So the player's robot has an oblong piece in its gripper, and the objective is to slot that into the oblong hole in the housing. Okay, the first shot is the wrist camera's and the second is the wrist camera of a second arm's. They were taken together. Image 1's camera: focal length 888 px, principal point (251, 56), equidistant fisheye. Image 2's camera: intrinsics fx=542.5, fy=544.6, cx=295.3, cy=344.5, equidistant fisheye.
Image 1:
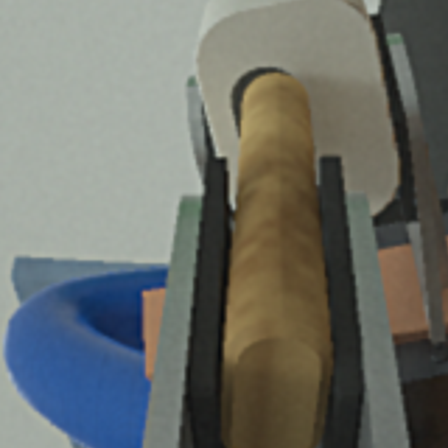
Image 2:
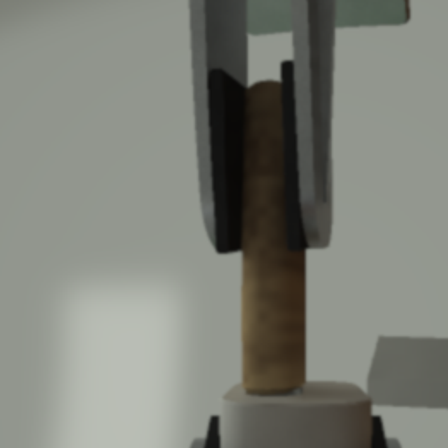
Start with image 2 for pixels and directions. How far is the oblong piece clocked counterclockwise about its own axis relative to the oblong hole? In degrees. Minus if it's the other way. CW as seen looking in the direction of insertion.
-15.9
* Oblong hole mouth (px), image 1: (273, 127)
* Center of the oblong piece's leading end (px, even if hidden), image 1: (274, 128)
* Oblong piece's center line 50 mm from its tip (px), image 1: (274, 360)
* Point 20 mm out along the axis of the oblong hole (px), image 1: (273, 198)
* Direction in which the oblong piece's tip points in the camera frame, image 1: [0.02, -0.35, 0.94]
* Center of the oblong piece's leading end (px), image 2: (275, 389)
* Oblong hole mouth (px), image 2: (274, 390)
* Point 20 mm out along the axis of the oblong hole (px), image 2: (274, 281)
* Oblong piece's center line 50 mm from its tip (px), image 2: (276, 125)
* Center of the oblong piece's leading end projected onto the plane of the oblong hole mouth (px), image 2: (275, 390)
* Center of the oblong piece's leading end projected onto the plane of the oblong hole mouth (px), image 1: (274, 128)
